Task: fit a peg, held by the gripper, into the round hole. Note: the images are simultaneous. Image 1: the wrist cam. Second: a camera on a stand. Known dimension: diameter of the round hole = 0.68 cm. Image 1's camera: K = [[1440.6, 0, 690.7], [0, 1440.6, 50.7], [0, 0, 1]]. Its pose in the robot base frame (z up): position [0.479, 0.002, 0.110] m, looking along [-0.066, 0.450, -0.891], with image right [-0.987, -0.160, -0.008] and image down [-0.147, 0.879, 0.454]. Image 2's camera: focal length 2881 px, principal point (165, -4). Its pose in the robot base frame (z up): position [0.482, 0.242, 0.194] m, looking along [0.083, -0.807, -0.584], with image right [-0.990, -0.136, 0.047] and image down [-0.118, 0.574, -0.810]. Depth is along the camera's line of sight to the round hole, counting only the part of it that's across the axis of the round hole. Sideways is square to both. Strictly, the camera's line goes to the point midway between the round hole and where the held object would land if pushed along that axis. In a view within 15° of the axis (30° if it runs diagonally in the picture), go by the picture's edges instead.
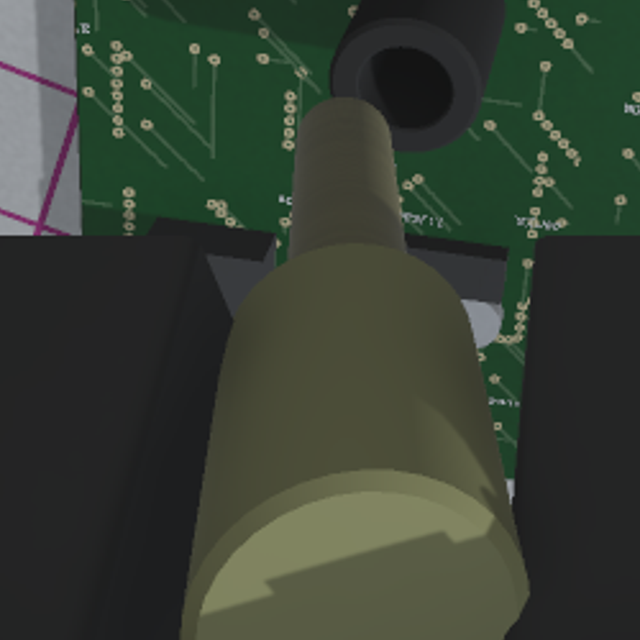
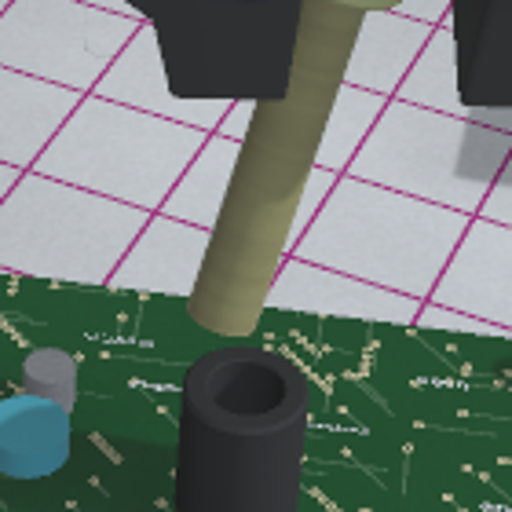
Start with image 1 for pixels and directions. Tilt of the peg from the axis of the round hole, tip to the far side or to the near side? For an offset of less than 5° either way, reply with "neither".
far side
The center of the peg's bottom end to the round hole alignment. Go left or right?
right
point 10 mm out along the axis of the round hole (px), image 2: (253, 302)
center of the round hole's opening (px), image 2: (245, 386)
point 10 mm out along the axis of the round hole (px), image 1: (377, 160)
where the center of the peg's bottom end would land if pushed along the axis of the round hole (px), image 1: (368, 85)
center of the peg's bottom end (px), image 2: (221, 316)
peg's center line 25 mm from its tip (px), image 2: (308, 65)
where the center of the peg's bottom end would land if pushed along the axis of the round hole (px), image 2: (215, 383)
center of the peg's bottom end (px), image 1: (343, 141)
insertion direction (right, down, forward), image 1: [0.01, -0.45, 0.89]
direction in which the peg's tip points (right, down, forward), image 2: [-0.28, 0.88, 0.37]
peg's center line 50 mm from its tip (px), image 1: (358, 565)
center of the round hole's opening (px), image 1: (404, 89)
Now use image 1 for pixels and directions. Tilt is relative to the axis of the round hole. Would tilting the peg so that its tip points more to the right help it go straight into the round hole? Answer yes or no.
yes
